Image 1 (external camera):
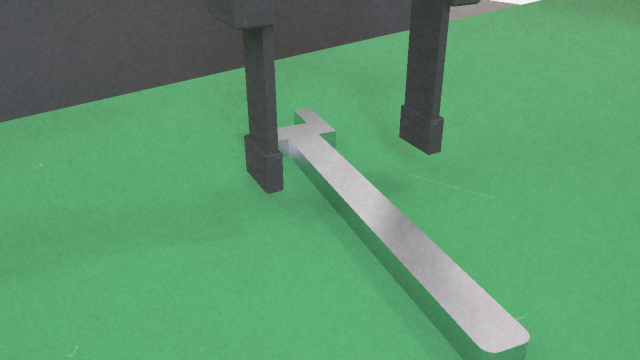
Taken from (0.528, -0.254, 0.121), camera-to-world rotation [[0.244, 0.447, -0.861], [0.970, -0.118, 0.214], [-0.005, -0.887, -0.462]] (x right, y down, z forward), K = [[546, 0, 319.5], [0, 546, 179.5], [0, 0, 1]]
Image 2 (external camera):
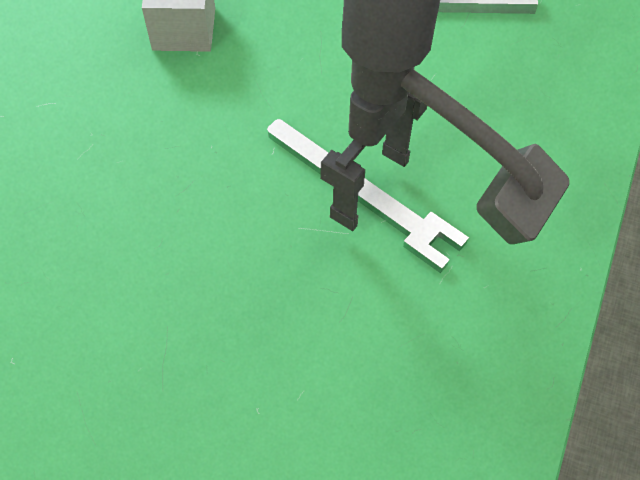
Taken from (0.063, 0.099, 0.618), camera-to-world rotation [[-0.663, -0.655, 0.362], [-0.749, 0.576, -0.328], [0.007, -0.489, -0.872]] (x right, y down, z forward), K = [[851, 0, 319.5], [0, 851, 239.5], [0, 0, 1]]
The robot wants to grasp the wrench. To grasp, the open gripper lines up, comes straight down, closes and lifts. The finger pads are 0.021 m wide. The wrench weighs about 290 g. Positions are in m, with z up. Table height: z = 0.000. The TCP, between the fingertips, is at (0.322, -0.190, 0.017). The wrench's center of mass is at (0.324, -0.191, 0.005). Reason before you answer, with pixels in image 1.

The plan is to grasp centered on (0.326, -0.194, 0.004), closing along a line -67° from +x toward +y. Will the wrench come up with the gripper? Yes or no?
Open fingertips: (275, 218) and (398, 170)
Their height above the table: 0.004 m
Way in: clear.
The fingers overlap it by 0.005 m from their tips.
Width at the pads: 0.022 m
Once gripped, the pads press on it head-on.
Weight: about 290 g
Center of mass: (345, 189), 0.001 m horizontally from the middle of where it's gripped
The pads can hold that.
Answer: Yes
